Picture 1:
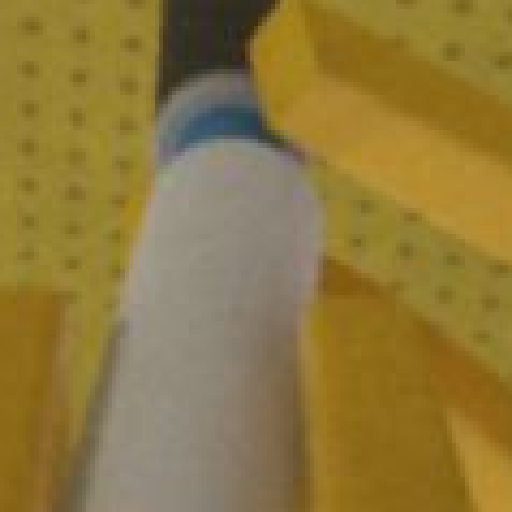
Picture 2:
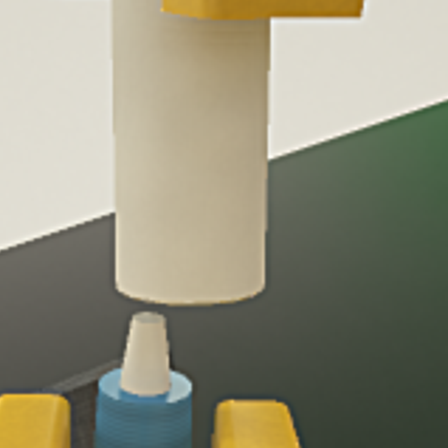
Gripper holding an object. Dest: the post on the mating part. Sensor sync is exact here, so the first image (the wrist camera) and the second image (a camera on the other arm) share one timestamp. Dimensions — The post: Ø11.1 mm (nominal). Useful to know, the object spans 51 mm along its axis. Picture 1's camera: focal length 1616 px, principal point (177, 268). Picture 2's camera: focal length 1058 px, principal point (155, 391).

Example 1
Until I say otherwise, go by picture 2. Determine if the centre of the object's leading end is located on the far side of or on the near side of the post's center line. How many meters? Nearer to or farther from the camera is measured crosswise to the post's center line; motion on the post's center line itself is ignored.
Far side, 0.0026 m

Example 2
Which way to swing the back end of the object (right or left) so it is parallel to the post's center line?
Right

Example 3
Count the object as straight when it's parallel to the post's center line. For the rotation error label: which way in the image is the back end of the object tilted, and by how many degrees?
Left, 3°

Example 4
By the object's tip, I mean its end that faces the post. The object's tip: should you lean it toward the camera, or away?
away

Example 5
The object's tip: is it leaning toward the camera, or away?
toward
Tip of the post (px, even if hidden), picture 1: (231, 249)
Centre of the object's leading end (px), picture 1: (235, 216)
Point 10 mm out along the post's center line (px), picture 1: (232, 308)
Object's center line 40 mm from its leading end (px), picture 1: (179, 500)
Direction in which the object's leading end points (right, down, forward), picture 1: [0.13, -0.50, 0.86]
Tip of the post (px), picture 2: (148, 317)
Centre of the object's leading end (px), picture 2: (190, 287)
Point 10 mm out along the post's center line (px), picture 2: (152, 223)
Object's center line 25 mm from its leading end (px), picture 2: (190, 35)
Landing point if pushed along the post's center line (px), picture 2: (188, 311)
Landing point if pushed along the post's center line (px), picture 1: (235, 202)
